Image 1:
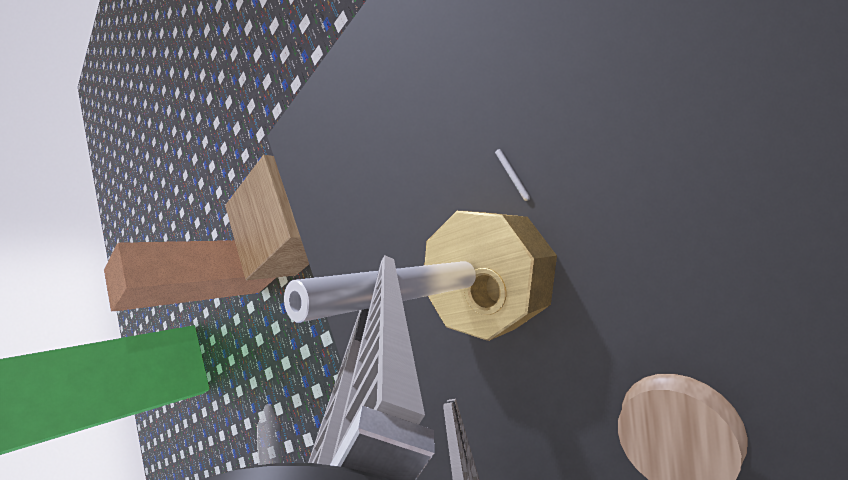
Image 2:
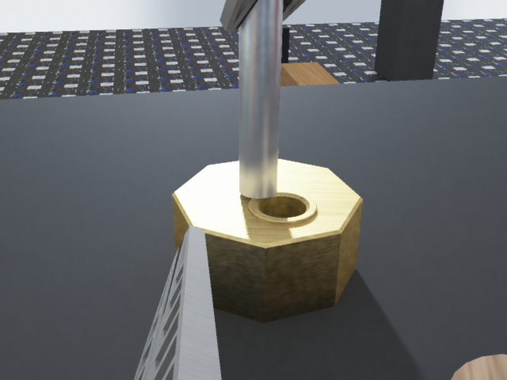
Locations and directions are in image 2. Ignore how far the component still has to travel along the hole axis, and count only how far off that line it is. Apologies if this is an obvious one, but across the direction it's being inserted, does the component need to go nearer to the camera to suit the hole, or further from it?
nearer

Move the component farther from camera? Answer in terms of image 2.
No

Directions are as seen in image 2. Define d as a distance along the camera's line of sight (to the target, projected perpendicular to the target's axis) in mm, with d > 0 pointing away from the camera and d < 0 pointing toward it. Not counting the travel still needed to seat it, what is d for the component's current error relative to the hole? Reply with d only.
13.4

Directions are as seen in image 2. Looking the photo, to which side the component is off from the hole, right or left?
Left
